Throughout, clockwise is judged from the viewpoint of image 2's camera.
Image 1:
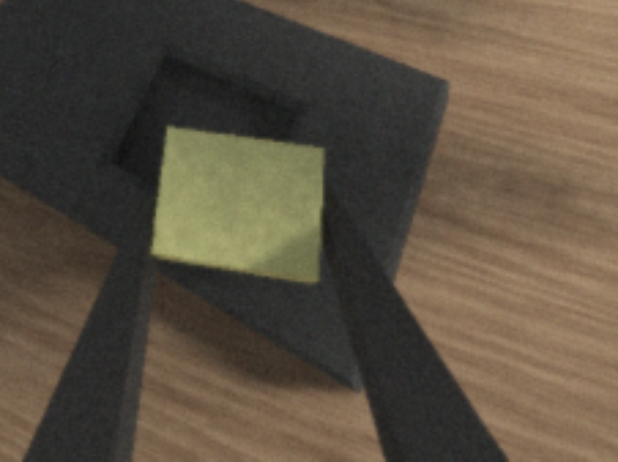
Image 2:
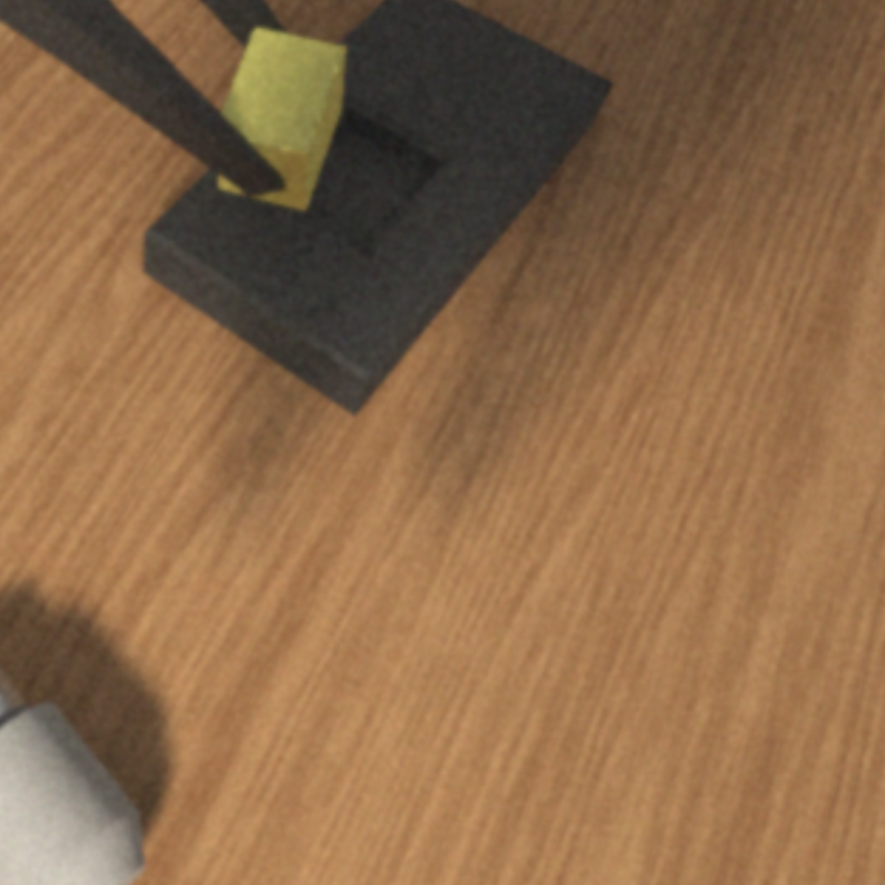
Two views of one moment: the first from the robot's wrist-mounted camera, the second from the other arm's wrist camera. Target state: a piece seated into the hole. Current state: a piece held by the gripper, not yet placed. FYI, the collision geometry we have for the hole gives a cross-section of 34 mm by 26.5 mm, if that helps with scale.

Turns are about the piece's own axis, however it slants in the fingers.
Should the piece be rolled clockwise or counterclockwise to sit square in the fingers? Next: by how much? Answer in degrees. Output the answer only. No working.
Counterclockwise, 11 degrees
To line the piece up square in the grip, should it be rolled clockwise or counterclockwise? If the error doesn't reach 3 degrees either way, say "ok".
Counterclockwise
